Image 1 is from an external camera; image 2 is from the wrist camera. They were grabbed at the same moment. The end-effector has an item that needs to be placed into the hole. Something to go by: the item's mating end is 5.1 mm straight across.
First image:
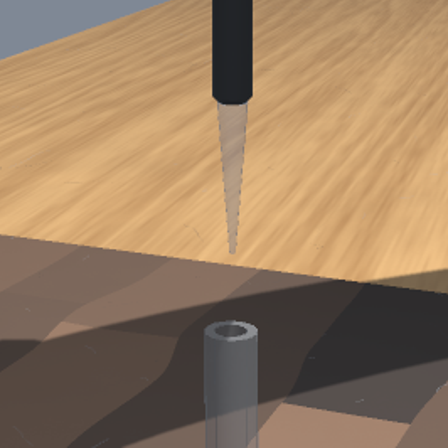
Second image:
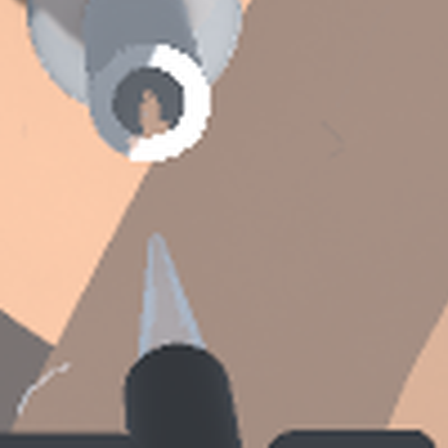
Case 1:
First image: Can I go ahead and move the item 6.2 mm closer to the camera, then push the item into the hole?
Not yet. That move goes the wrong way. Swing the item's tail end 2° farther from the camera, pivoting on its leading end. Shift the item 6.2 mm farther from the camera. Then slide it straight in.
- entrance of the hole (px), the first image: (231, 330)
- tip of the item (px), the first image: (232, 253)
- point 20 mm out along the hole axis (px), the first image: (230, 220)
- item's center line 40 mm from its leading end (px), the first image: (232, 19)
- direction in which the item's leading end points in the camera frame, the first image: [0.01, 0.98, 0.19]
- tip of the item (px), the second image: (156, 241)
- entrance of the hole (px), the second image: (149, 102)
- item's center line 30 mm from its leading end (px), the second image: (179, 411)
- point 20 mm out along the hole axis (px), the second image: (161, 174)
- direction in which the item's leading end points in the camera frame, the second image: [0.01, -0.27, 0.96]
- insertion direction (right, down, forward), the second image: [0.01, -0.23, 0.97]
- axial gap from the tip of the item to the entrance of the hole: 16.1 mm
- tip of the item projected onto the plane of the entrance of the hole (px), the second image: (147, 179)
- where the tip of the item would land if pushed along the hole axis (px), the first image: (233, 344)
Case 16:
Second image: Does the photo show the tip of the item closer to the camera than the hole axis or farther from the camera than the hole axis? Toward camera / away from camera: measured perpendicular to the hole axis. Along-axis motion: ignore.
farther
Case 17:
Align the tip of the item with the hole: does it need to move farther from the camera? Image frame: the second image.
no
